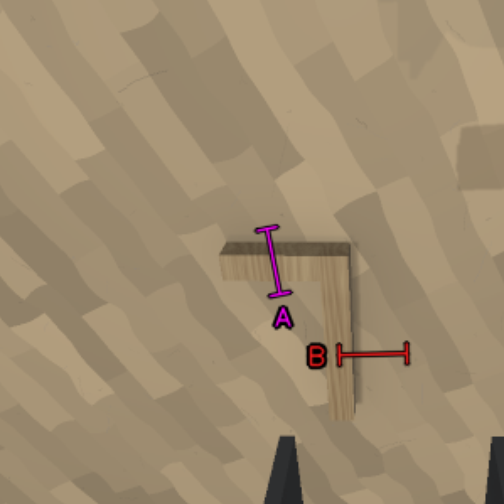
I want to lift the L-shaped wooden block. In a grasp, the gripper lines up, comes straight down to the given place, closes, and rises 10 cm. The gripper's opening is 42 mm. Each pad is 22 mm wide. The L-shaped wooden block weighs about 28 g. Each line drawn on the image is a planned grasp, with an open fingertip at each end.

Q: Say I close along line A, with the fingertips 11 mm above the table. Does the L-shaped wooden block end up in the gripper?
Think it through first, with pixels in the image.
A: Open fingertips: (267, 228) and (279, 294)
Way in: clear.
The fingers overlap it by 6 mm from their tips.
Width at the pads: 17 mm
Once gripped, the pads press on it head-on.
Weight: about 28 g
Center of mass: (319, 314), 43 mm horizontally from the middle of where it's gripped
The pads can hold that.
Answer: Yes.
